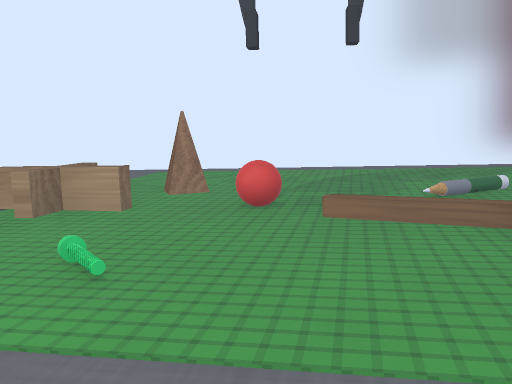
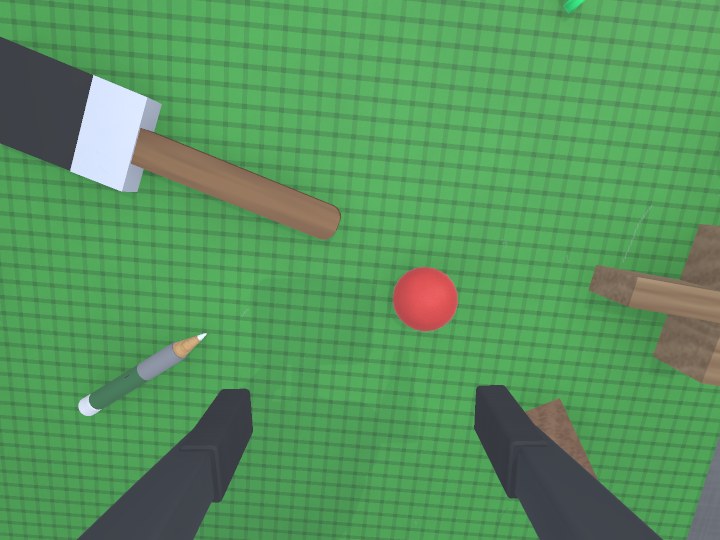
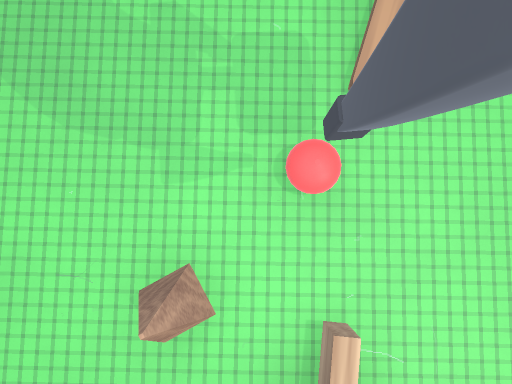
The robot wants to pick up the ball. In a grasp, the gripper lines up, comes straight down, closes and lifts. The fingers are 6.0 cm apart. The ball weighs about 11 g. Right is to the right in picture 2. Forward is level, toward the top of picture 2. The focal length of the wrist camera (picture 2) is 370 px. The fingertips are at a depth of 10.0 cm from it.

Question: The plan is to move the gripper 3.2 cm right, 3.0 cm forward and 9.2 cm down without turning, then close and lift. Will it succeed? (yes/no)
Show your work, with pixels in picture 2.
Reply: Open fingertips: [366, 250] and [487, 248]
Their height above the table: 1.8 cm
Way in: clear.
Between the pads: nothing. They close 0.4 cm to the side of it.
Answer: no

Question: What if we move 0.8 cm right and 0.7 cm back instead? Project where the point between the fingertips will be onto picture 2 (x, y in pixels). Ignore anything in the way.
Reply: [394, 434]

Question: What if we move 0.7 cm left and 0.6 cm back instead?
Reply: [338, 428]

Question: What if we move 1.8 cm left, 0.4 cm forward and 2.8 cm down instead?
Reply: [311, 351]

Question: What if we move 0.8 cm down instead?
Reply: [362, 394]
